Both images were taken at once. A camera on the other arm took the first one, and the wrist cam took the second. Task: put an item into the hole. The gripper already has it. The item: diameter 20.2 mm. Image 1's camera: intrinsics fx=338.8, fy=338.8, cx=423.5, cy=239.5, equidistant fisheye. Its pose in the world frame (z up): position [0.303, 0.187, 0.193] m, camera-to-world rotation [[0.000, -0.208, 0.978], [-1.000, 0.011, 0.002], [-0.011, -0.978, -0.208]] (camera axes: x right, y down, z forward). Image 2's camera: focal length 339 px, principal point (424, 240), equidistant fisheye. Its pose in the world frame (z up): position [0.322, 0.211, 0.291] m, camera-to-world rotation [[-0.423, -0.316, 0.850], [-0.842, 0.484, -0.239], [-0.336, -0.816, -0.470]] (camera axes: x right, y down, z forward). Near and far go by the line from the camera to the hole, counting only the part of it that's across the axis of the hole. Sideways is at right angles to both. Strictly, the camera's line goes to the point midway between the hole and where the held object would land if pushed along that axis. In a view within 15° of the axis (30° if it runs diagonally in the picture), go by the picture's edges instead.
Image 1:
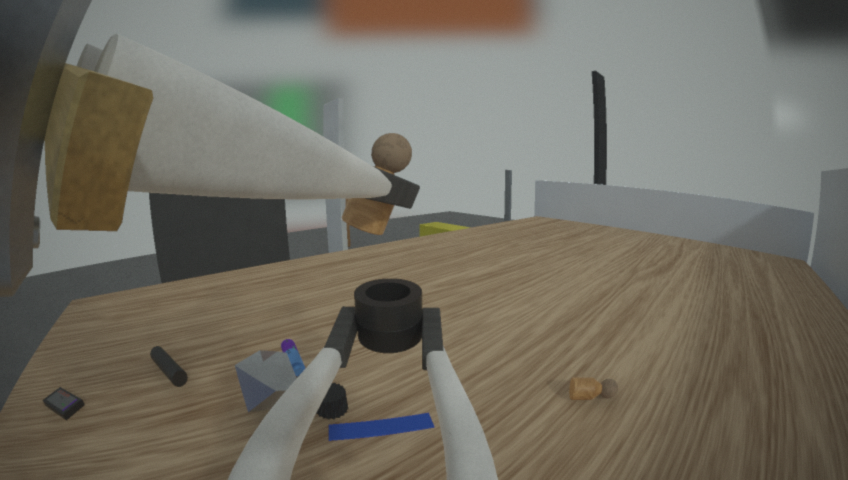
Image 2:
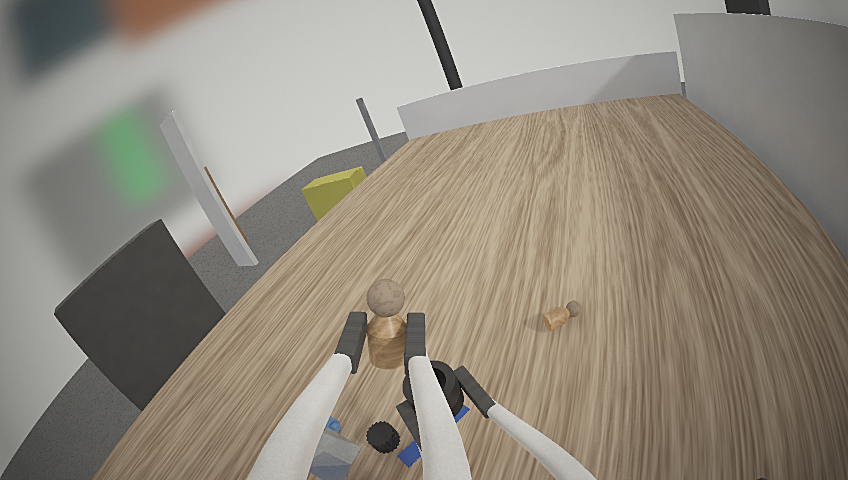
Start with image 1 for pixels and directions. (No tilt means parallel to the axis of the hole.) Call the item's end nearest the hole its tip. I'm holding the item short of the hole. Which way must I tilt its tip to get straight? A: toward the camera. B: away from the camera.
B

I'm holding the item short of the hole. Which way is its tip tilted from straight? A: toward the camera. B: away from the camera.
A

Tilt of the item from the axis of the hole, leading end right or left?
Left

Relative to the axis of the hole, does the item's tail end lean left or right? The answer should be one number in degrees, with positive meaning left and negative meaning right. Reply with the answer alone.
-24

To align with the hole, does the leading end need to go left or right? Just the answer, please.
Right

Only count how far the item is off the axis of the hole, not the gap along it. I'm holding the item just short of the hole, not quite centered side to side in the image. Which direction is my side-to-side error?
Leftward.

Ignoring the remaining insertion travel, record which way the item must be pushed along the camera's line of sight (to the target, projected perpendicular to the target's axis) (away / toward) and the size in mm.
Toward, 6.9 mm

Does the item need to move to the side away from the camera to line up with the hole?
No
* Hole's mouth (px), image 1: (387, 291)
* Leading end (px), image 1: (362, 226)
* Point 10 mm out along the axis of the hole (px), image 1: (387, 271)
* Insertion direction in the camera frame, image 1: [0.00, 0.96, 0.28]
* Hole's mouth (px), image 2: (428, 382)
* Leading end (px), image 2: (388, 358)
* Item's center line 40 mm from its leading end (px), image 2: (385, 289)
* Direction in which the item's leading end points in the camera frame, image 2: [0.00, 0.96, 0.29]
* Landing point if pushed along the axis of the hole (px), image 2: (407, 386)
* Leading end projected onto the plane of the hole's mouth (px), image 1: (365, 286)

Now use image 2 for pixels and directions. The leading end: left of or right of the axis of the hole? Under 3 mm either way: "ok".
Left

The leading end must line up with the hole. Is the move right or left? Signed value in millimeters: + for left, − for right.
-11.4
